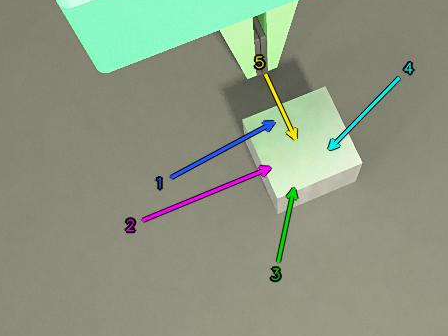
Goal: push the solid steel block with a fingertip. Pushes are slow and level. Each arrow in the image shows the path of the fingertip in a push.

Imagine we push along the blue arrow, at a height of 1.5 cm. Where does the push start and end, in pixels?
From [171, 177] to [272, 122]

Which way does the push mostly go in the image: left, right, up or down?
right

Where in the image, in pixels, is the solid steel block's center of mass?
[301, 151]

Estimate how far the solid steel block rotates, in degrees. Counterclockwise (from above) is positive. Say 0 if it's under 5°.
-29
